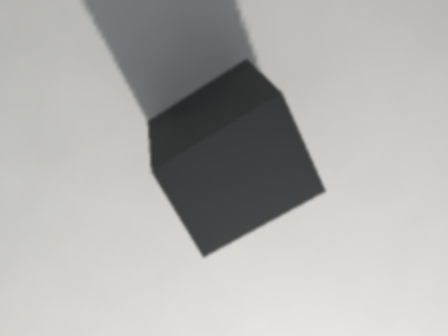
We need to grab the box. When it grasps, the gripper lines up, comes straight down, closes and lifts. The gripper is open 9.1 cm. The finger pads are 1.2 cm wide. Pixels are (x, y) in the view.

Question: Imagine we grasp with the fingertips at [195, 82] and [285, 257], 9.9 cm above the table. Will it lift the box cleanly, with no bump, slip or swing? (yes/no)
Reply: no
